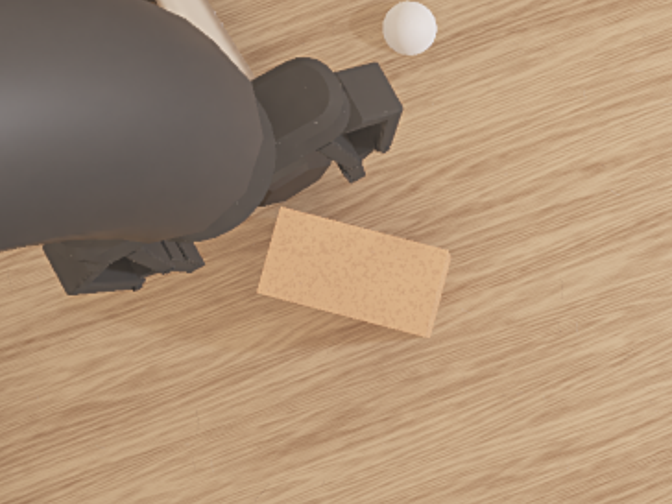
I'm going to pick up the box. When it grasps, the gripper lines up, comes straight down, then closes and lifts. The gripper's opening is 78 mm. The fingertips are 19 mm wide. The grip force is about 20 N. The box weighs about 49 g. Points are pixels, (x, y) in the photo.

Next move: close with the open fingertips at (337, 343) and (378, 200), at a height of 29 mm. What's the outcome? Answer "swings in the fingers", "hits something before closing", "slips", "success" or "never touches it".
success
